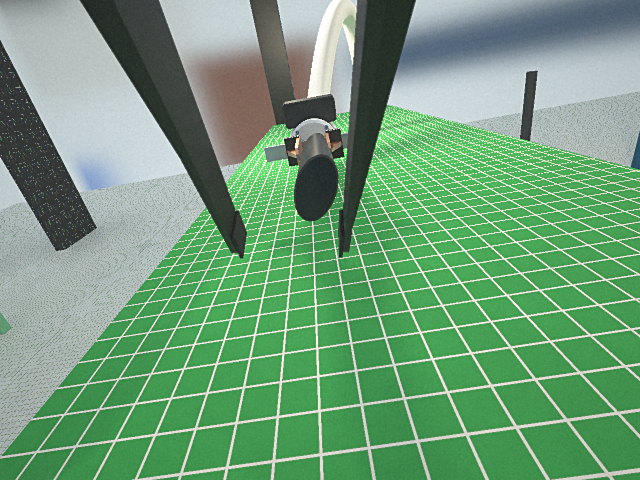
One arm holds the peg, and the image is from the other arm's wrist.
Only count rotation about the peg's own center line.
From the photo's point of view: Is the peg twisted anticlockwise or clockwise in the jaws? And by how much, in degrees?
24.7 deg clockwise

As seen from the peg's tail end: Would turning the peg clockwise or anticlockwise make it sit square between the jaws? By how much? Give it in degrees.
24.7 deg clockwise

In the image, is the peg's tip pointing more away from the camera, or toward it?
toward

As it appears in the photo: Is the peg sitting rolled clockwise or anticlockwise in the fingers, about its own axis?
clockwise
